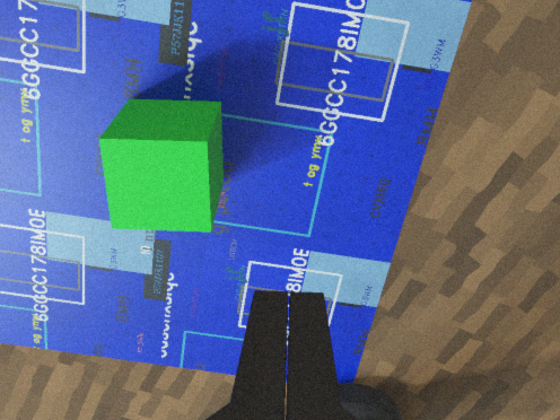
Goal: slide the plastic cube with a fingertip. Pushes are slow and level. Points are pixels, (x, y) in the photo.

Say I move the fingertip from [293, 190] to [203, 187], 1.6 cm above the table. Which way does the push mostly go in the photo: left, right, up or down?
left

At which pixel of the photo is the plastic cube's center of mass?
[168, 162]

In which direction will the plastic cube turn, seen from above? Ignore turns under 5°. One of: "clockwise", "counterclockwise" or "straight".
clockwise
